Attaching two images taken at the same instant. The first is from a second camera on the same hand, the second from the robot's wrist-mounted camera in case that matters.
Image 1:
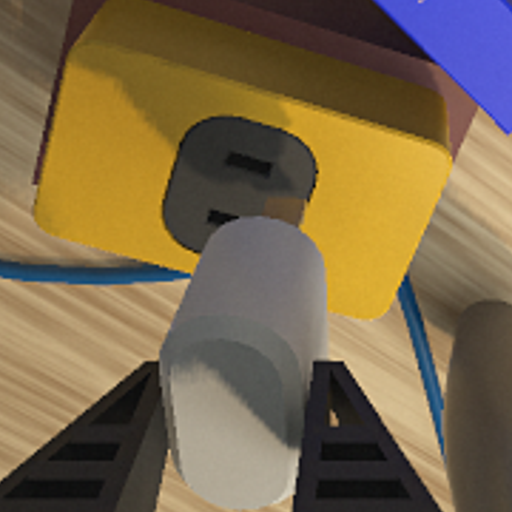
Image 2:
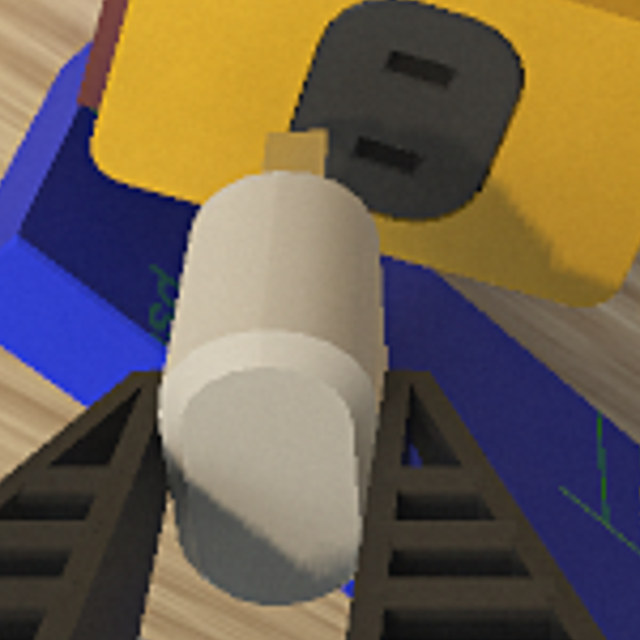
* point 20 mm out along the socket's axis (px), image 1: (218, 269)
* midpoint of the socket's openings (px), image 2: (404, 114)
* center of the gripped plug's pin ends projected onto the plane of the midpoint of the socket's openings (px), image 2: (315, 118)
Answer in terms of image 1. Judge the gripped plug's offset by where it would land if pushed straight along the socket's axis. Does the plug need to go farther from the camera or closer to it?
Farther from the camera, by 3.0 mm.
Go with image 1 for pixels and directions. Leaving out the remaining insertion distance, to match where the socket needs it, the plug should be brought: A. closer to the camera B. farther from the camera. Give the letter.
B
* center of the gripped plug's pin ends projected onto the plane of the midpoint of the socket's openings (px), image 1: (297, 191)
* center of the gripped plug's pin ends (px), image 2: (301, 183)
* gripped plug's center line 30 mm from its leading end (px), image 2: (281, 401)
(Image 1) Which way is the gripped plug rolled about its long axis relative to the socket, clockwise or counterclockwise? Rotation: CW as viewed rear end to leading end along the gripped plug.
counterclockwise
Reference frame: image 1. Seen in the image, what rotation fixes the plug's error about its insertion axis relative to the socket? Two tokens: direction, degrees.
clockwise 20
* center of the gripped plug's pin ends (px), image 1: (289, 233)
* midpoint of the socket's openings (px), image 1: (238, 193)
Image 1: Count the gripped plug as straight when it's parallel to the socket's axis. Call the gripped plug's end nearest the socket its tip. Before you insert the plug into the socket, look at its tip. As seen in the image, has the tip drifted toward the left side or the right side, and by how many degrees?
The right side, 5 degrees
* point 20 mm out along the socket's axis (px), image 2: (390, 229)
